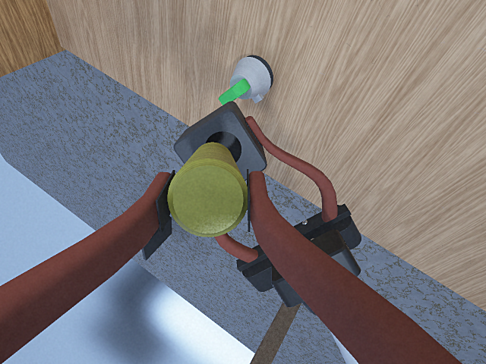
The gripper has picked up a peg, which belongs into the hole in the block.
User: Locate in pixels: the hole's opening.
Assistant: [223, 149]
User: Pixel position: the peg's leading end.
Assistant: [212, 162]
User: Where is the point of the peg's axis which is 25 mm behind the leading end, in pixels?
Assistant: [212, 168]
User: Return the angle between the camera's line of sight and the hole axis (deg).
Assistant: 16°
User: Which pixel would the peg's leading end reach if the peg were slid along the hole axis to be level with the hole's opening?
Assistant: [215, 152]
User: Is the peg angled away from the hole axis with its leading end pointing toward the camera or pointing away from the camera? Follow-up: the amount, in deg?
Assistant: away, 12°
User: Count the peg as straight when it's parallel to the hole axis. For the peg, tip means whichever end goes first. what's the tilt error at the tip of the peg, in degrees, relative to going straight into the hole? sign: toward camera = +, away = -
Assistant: -12°
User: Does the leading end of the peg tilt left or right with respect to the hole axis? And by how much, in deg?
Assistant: left, 1°
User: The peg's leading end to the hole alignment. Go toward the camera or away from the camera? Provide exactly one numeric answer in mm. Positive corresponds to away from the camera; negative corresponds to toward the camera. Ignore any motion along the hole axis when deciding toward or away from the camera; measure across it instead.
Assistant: -3.1
